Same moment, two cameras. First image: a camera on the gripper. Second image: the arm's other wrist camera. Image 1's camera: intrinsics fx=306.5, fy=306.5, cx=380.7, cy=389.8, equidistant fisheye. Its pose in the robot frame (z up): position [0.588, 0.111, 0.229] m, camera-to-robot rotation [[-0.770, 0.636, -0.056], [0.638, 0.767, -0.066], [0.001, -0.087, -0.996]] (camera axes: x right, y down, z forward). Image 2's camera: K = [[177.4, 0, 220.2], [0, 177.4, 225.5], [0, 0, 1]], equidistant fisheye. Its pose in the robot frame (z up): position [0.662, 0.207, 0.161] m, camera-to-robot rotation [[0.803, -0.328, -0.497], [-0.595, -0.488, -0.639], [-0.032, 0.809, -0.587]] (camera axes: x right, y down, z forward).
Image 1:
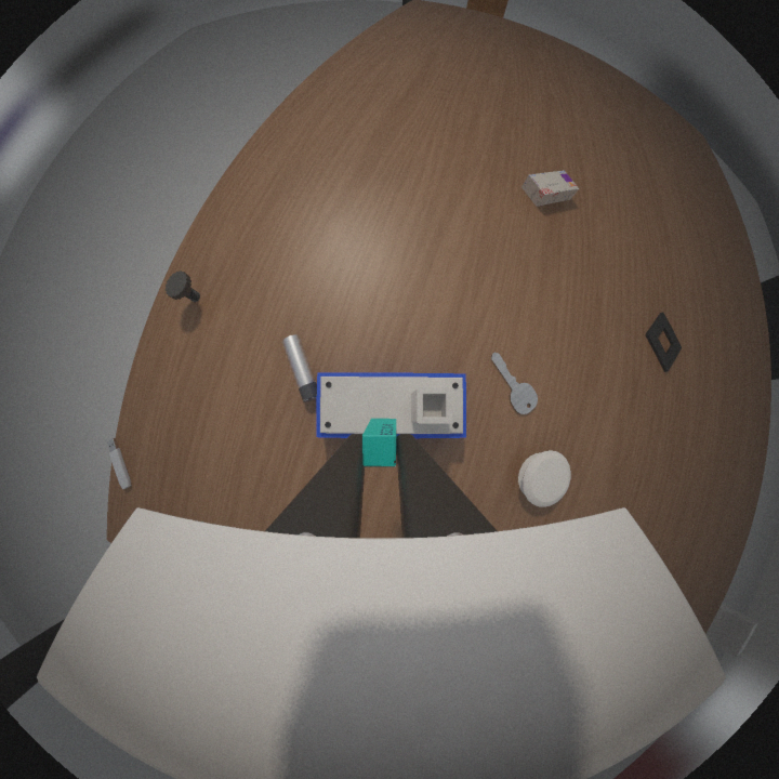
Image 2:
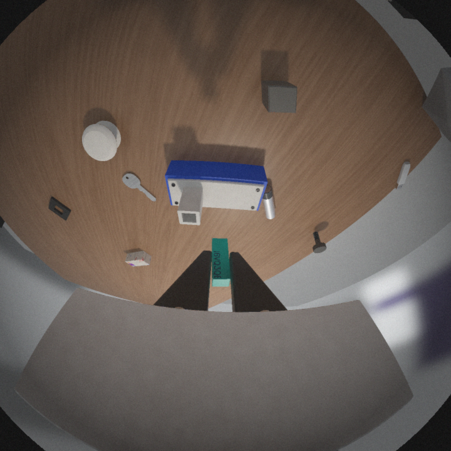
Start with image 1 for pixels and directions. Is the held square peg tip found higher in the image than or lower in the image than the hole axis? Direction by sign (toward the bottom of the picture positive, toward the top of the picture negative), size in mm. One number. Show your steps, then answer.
Tip at [383, 430], hole at [434, 405]
Gap along the axis ≈ 31.2 mm
Pushed straight in, it lands at [383, 428]
Its miss has a component of 22.4 px toward the bottom of the picture
Scale that way ≈ 1.83 px/mm
Offset = 22.4 / 1.83 = 12.2 mm
Answer: 12.2
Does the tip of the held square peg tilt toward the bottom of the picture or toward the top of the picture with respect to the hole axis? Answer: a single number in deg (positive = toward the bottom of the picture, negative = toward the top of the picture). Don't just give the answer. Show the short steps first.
Tip at [383, 430]
30 mm back along its center line: [379, 448]
If it were straight, that would be at [384, 434]
The difference has a component of 14.2 px toward the bottom of the picture
At about 2.87 px/mm, that's 14.2 / 2.87 = 4.9 mm
Its tail end leans asin(4.9 / 30) = 9° that way, so its tip points toward the top of the picture
Answer: -9
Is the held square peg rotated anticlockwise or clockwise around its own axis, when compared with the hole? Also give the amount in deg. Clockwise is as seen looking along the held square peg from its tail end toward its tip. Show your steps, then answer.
Across its tip, its midline runs from [372, 430] to [395, 430]
Matched to the hole, that would run from [372, 430] to [395, 430]
So it's rolled about 0°
Answer: 0°
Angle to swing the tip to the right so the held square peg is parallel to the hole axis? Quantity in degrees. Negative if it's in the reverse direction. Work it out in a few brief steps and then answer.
Tip at [383, 430]
30 mm back along its center line: [379, 448]
If it were straight, that would be at [384, 434]
The difference has a component of 5.0 px to the left
At about 2.89 px/mm, that's 5.0 / 2.89 = 1.7 mm
Its tail end leans asin(1.7 / 30) = 3° that way, so its tip points to the right
Answer: -3
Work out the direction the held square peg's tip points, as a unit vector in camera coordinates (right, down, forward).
[0.06, -0.08, 1.00]
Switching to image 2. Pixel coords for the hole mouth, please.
[189, 218]
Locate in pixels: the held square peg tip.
[219, 242]
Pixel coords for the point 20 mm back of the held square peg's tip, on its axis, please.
[220, 265]
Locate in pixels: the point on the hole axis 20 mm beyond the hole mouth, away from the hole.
[185, 236]
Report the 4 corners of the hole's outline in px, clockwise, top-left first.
[181, 213], [195, 214], [196, 222], [182, 221]
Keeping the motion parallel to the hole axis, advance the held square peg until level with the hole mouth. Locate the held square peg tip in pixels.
[220, 211]
